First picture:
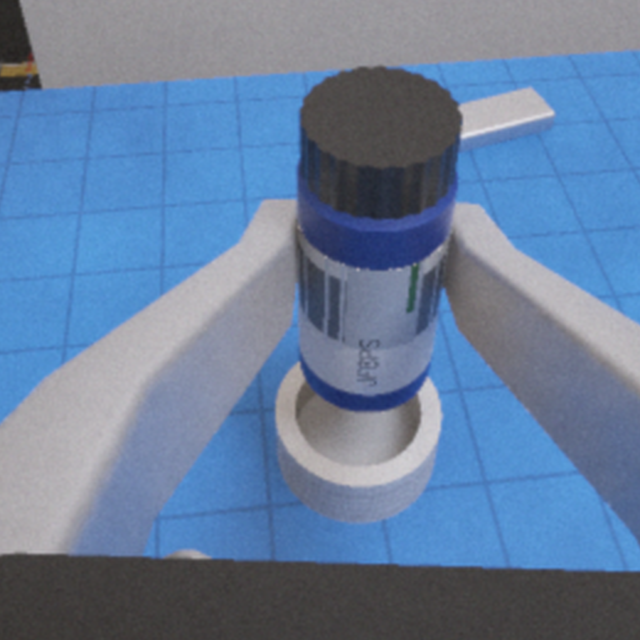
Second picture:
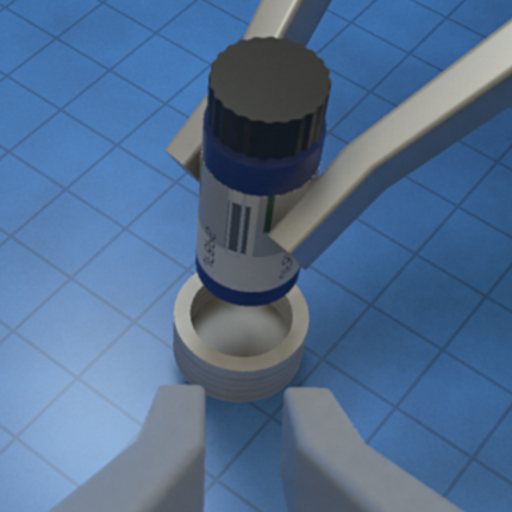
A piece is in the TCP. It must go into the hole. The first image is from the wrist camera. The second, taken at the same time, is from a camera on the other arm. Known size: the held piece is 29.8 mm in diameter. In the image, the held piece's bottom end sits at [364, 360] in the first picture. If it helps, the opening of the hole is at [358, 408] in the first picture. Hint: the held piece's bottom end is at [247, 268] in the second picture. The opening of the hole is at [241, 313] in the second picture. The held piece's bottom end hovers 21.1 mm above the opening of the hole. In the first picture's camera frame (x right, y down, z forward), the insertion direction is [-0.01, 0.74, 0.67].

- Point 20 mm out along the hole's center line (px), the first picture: [361, 360]
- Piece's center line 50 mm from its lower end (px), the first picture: [374, 203]
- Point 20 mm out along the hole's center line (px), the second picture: [246, 273]
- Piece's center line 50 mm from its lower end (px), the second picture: [262, 145]
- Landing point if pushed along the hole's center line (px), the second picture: [242, 310]
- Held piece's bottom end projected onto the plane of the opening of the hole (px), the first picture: [361, 411]

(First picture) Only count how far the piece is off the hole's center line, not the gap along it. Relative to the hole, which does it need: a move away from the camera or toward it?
away

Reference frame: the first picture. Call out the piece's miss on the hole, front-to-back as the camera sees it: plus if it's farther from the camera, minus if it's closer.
-0.9 mm

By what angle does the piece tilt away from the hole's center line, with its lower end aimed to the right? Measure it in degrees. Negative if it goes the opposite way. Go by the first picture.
0
